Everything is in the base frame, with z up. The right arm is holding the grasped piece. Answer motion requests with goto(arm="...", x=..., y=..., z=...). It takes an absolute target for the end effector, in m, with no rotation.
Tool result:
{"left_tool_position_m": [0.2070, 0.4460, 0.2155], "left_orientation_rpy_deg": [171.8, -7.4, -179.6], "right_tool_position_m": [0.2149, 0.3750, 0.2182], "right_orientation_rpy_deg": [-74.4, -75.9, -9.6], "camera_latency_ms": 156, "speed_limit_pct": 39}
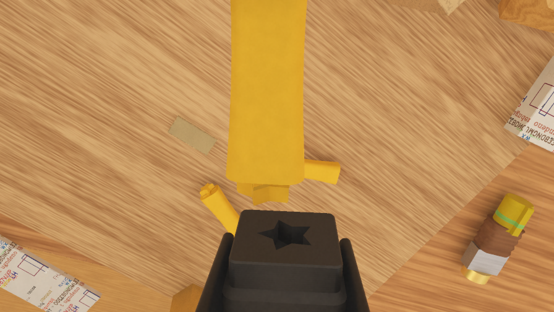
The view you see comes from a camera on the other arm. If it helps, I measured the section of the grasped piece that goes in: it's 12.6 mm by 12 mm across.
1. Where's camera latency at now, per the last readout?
156 ms
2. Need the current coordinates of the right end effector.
[0.2149, 0.3750, 0.2182]
